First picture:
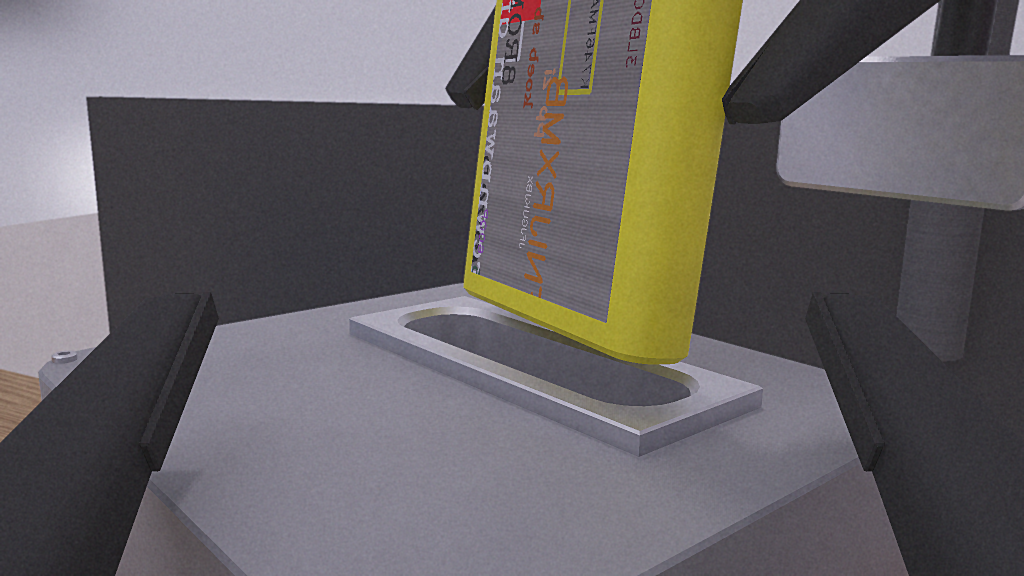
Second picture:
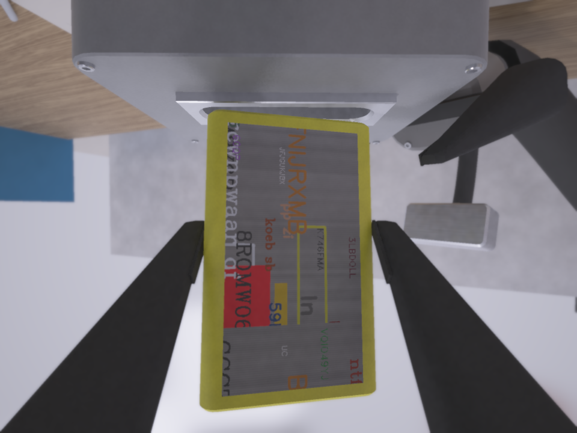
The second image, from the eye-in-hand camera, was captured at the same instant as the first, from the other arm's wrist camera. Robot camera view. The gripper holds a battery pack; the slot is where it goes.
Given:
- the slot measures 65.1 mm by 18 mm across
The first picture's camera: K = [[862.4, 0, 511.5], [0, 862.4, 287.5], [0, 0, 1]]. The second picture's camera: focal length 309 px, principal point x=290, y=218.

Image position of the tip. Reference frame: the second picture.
x=291, y=122
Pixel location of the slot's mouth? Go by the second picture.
x=286, y=115
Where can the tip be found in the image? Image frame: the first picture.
x=559, y=322
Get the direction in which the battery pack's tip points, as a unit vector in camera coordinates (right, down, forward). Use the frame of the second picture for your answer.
[0.00, -0.99, 0.11]
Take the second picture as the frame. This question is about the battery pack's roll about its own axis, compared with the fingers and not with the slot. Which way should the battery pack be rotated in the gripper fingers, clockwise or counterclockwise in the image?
Counterclockwise
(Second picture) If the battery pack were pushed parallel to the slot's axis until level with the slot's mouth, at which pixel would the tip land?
x=291, y=111
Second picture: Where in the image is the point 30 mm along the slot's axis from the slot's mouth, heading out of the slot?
x=286, y=191
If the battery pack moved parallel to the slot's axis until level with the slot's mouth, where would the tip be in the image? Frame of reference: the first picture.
x=559, y=344
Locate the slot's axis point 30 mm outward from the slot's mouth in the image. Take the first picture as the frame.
x=534, y=180
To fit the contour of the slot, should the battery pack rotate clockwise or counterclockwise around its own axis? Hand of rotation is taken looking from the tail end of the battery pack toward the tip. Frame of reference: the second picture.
Counterclockwise
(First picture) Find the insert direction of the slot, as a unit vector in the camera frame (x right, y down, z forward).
[-0.01, 0.97, 0.23]
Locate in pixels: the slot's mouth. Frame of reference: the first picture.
x=531, y=347
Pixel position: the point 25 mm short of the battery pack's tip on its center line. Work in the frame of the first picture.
x=577, y=184
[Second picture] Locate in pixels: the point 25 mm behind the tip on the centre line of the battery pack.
x=291, y=187
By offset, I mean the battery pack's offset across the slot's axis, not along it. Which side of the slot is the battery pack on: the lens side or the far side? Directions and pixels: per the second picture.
the lens side
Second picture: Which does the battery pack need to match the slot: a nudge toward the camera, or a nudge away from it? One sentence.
It needs a nudge away from the camera.
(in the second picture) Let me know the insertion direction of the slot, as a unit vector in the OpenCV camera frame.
[0.01, -1.00, -0.04]
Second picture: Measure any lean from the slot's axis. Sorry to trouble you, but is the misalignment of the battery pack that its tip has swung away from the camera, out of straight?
Yes
